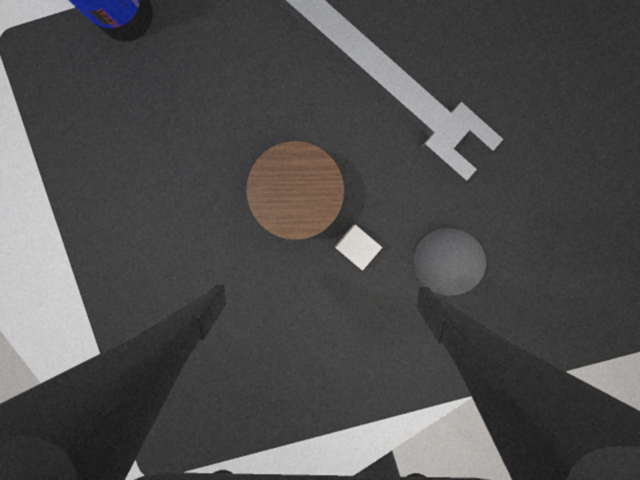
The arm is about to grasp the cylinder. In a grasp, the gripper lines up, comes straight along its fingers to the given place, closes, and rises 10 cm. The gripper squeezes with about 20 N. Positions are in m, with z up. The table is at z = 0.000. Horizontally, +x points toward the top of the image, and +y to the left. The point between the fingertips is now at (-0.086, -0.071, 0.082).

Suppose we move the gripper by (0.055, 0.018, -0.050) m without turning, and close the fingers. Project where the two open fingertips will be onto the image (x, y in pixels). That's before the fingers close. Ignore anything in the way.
(223, 196) and (366, 197)

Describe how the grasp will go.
The fingers miss it, and close on air.

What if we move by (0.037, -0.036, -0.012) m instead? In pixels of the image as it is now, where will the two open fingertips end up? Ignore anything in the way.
(297, 220) and (477, 222)

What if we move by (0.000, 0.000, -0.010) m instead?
(232, 289) and (410, 292)
